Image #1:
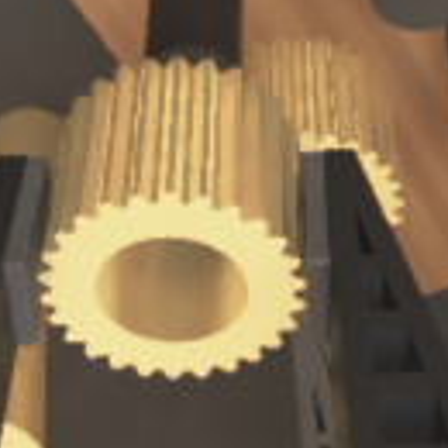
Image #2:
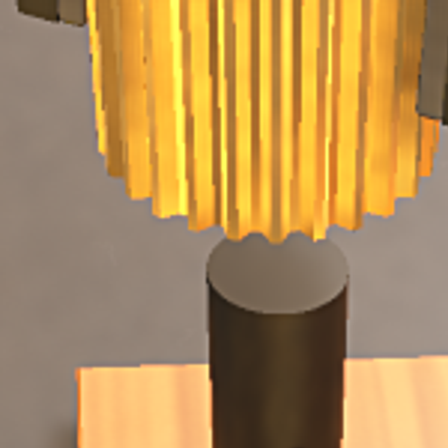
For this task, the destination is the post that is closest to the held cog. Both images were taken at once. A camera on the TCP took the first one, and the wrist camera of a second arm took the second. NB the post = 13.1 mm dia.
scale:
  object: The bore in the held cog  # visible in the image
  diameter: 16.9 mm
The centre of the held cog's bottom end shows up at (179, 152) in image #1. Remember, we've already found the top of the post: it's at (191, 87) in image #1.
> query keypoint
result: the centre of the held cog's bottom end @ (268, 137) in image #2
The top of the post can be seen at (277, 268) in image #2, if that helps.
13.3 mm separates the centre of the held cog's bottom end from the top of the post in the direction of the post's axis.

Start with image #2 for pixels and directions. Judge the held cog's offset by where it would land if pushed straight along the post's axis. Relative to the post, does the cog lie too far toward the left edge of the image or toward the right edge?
It lies too far toward the left edge.
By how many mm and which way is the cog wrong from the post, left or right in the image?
0.8 mm left
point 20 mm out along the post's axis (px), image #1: (186, 191)
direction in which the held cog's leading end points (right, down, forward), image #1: [0.06, -0.68, 0.73]
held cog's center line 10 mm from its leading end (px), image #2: (268, 32)
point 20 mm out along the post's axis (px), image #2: (278, 73)
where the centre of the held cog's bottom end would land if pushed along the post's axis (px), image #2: (269, 263)
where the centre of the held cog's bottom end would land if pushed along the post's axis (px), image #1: (183, 85)
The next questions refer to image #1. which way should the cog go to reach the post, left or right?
right
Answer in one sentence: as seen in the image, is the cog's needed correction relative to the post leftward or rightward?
Its needed correction is rightward.
